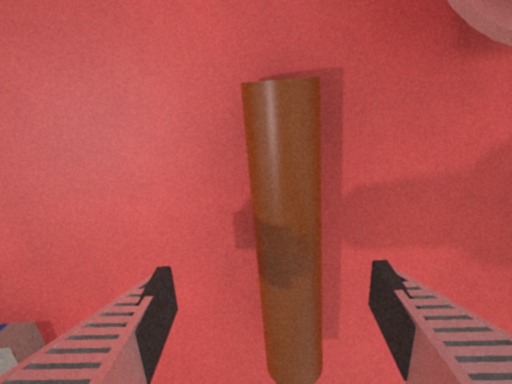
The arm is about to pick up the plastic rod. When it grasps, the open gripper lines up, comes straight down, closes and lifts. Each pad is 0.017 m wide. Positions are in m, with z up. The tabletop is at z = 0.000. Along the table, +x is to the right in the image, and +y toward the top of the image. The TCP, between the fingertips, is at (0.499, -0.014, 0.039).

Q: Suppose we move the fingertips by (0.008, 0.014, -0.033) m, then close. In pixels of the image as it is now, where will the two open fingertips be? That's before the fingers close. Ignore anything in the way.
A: (210, 216) and (368, 210)

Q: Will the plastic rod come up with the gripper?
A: Yes

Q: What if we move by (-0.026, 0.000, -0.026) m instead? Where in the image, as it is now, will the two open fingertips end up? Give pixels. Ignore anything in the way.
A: (132, 250) and (290, 245)

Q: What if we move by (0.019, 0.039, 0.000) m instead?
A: (222, 190) and (445, 181)

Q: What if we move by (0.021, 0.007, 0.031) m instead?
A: (221, 342) and (495, 336)

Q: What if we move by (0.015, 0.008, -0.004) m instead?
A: (215, 264) and (410, 258)

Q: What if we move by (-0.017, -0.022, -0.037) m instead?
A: (165, 276) and (305, 272)
